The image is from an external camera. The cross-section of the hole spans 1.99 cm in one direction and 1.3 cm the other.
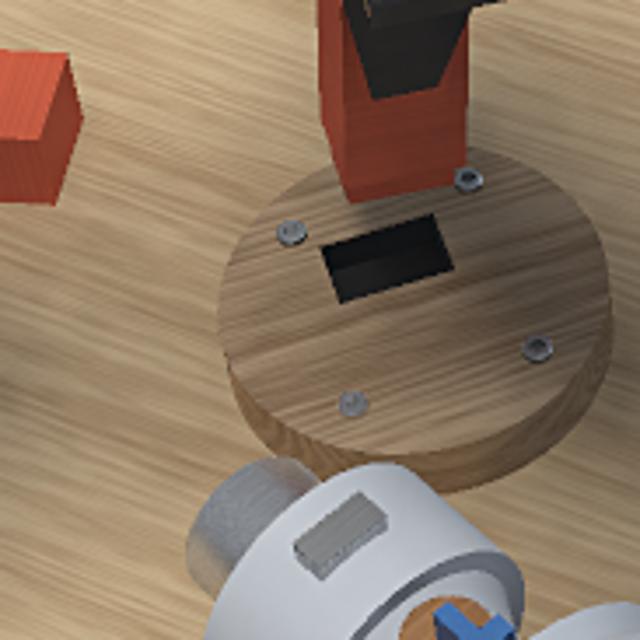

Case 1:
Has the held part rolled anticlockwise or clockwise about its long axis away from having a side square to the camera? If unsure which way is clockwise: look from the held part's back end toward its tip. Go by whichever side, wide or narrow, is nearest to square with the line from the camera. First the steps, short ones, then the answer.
Across its tip, its midline runs from (342, 182) to (443, 162)
Square to the camera, that would run from (340, 172) to (445, 171)
So it's rolled about 14° anticlockwise
Answer: anticlockwise

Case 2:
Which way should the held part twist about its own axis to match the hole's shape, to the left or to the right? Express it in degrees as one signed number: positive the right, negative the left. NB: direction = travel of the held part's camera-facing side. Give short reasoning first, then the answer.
Across its tip, its midline runs from (342, 182) to (443, 162)
Matched to the hole, that would run from (342, 182) to (443, 161)
So it's rolled about 1° to the left
Answer: 1

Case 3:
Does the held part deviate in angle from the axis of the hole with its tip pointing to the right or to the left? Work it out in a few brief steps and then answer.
Tip at (393, 172)
10 mm back along its center line: (392, 128)
If it were straight, that would be at (386, 131)
The difference has a component of 6.7 px to the right
At about 6.17 px/mm, that's 6.7 / 6.17 = 1.1 mm
Its back end leans asin(1.1 / 10) = 6° that way, so its tip points to the left
Answer: left

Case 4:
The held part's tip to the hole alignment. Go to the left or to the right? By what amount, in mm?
left, 3.3 mm

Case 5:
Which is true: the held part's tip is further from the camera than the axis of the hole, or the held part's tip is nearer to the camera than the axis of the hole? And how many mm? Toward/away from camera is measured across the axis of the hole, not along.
further, 7.0 mm

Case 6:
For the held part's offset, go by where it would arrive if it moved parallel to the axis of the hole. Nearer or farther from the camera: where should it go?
nearer
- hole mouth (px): (386, 258)
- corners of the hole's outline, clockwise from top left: (319, 247), (432, 213), (455, 269), (339, 304)
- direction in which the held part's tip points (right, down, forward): [-0.01, 0.78, 0.63]
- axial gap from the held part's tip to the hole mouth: 13.0 mm
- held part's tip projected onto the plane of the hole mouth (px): (401, 223)
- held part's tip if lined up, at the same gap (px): (378, 207)
